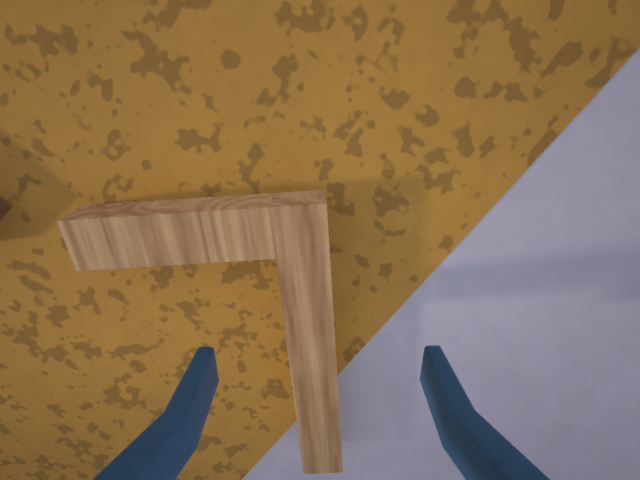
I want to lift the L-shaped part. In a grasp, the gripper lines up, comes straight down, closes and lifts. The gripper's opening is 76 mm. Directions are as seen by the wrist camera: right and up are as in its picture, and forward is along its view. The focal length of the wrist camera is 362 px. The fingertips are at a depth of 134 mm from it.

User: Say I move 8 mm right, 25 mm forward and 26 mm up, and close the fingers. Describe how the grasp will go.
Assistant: It's held firmly, and lifts cleanly.

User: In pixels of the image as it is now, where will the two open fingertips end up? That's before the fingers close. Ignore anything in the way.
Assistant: (251, 286) and (424, 286)

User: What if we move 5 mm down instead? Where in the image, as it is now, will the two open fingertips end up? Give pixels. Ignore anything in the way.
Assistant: (216, 378) and (421, 376)

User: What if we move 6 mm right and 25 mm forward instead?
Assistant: (246, 345) and (419, 344)

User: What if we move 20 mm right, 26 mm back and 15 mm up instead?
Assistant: (258, 345) and (513, 343)
